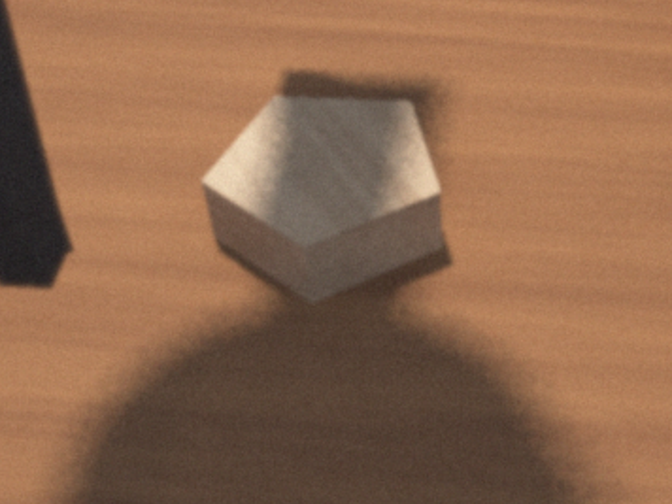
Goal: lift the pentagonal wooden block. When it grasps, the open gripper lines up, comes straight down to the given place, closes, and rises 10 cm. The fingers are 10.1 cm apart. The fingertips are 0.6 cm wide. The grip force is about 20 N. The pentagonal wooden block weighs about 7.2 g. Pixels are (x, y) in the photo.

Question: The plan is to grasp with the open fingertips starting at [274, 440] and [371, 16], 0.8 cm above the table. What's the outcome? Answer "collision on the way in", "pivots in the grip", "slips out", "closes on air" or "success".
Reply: success
